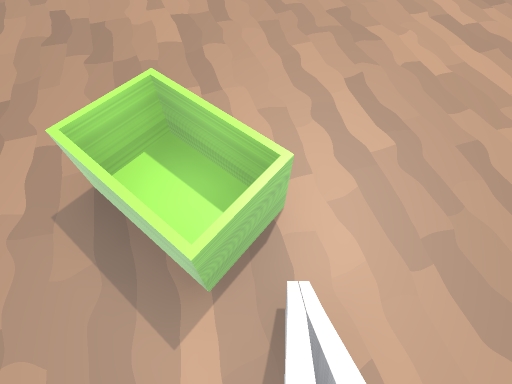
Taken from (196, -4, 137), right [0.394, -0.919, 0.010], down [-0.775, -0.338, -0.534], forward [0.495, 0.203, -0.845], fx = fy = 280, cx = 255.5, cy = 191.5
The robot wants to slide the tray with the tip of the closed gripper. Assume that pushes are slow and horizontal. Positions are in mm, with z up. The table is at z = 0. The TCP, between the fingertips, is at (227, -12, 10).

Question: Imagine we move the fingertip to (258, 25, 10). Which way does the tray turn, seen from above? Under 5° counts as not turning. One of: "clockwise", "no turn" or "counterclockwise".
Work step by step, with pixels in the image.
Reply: The push goes from (297, 300) to (248, 213).
In the image, it goes mostly up.
The center of mass is at (180, 178). Projected to the push's height, it's at (183, 187).
The push's line passes right of the center of mass.
Pushing up, right of the center of mass, turns it counterclockwise.
Answer: counterclockwise
